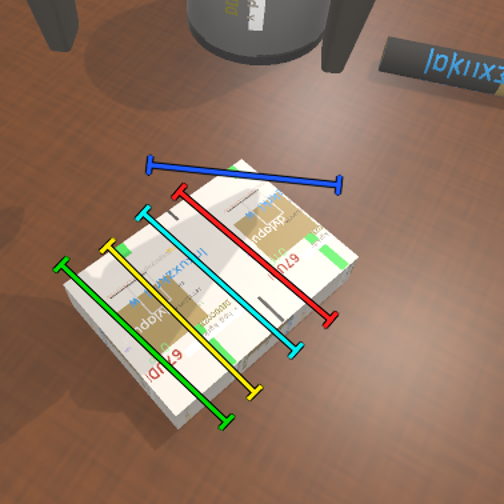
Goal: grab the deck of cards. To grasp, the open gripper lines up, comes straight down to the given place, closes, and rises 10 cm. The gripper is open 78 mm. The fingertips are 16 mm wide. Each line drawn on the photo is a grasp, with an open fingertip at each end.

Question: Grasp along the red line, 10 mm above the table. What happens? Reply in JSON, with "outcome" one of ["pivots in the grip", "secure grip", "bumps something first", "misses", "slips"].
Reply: {"outcome": "secure grip"}
